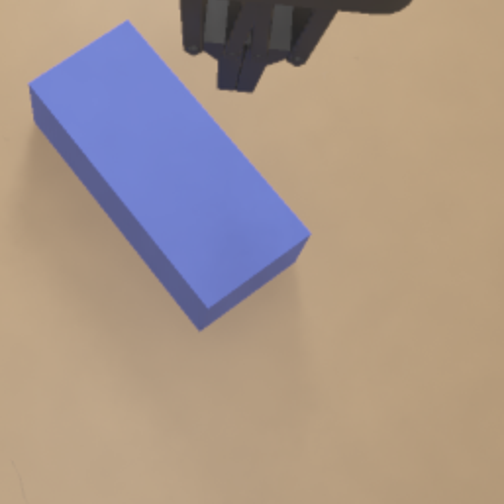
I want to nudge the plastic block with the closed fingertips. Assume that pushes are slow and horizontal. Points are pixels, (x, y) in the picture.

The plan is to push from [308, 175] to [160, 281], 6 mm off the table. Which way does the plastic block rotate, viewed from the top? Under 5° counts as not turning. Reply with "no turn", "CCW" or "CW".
CW
